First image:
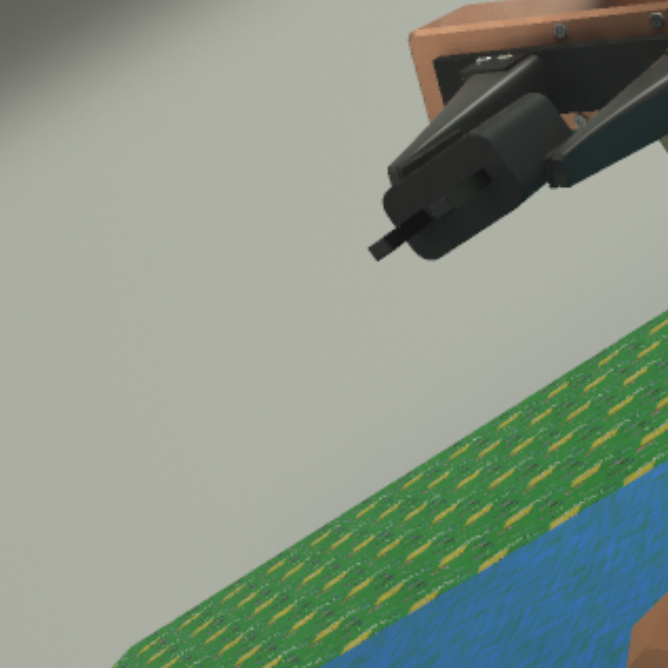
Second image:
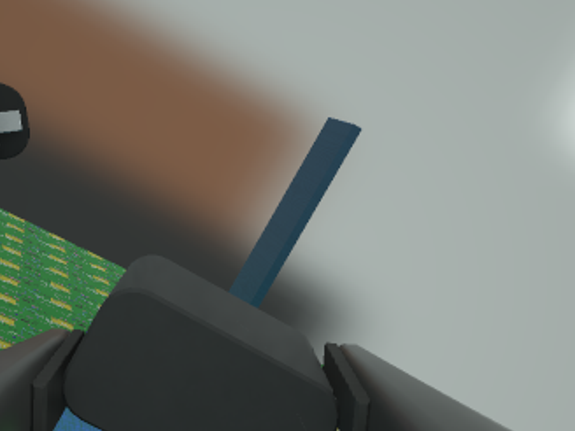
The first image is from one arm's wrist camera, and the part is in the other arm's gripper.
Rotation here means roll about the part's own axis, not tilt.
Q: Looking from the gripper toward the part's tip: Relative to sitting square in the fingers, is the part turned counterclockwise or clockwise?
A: Clockwise
